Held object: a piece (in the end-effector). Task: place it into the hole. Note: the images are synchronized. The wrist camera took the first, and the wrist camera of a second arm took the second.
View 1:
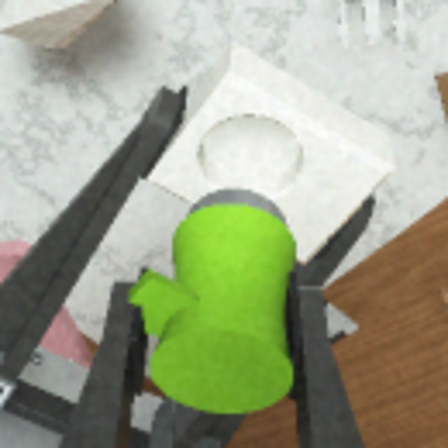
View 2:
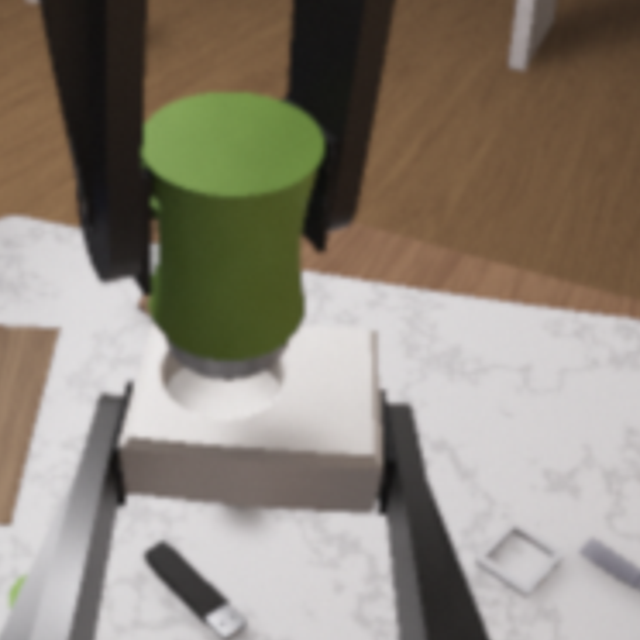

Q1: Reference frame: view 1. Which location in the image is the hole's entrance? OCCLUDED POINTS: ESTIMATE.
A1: (250, 160)

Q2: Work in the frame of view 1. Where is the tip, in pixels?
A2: (236, 223)

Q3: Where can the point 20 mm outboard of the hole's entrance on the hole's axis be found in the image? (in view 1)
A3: (246, 215)

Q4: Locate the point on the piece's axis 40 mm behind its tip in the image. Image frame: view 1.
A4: (221, 371)

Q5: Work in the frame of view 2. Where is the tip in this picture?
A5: (227, 335)

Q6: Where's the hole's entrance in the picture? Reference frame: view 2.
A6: (223, 370)

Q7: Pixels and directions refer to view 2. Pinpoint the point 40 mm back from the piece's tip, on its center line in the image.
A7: (231, 143)

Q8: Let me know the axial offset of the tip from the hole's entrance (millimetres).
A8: 15.5 mm

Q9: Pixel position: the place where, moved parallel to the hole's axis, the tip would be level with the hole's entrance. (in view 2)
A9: (227, 395)

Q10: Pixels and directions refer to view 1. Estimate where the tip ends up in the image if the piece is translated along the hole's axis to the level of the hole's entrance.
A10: (240, 181)

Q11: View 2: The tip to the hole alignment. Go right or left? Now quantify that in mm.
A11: Left, 0.8 mm

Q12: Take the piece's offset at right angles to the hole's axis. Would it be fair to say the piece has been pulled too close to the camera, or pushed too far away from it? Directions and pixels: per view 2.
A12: pulled

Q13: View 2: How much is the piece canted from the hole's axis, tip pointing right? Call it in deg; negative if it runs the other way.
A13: -1

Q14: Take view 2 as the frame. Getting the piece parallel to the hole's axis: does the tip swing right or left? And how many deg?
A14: Right, 1°

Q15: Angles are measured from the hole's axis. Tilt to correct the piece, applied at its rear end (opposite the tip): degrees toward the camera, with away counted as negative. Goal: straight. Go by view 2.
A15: -4°

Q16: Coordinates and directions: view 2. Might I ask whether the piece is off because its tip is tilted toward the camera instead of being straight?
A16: No

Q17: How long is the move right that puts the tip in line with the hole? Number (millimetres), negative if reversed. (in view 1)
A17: 1.9

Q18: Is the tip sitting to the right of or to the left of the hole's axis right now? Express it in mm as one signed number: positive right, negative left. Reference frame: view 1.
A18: -1.9
